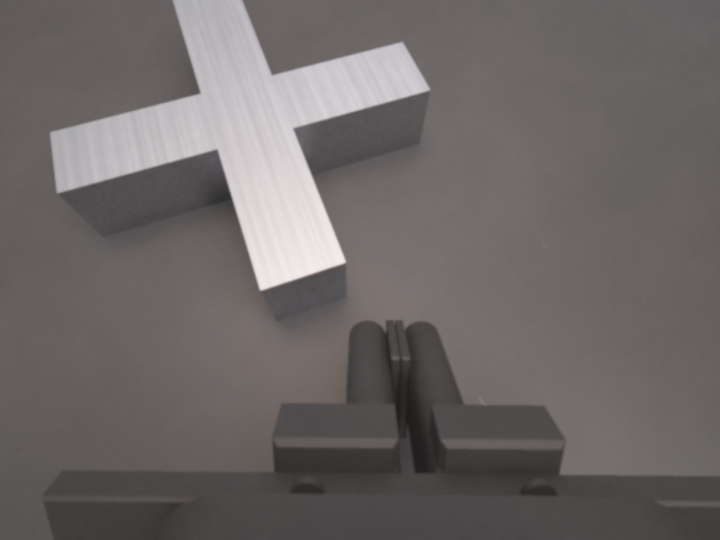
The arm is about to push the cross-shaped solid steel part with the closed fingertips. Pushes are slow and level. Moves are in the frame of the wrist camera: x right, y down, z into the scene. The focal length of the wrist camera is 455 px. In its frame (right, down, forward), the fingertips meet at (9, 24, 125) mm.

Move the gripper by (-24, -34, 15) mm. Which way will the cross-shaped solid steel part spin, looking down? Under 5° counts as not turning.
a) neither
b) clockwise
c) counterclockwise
a
